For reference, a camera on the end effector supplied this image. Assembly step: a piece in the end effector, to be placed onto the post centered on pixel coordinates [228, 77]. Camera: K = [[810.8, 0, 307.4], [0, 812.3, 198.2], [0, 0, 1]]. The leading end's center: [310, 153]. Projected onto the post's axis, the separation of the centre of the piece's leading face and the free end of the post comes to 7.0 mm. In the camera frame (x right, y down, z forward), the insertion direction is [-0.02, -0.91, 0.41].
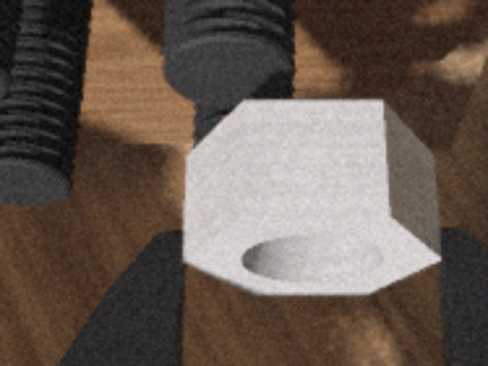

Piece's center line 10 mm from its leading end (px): [311, 230]
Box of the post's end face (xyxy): [166, 41, 290, 108]
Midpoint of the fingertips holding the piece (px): [311, 234]
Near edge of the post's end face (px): [225, 41]
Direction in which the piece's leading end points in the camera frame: [-0.02, -0.91, 0.40]
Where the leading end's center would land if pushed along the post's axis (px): [309, 103]
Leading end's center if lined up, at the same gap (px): [227, 130]
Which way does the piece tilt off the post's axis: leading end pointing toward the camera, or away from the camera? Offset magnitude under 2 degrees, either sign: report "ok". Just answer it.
ok
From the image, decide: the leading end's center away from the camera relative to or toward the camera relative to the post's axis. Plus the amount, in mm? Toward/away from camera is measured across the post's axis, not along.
Away, 6 mm
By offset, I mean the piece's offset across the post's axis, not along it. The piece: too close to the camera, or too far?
Too far
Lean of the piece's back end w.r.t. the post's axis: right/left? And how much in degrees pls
0 degrees
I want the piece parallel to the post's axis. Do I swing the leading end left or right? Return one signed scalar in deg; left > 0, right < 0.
0
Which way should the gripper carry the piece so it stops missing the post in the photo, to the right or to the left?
It should carry it to the left.
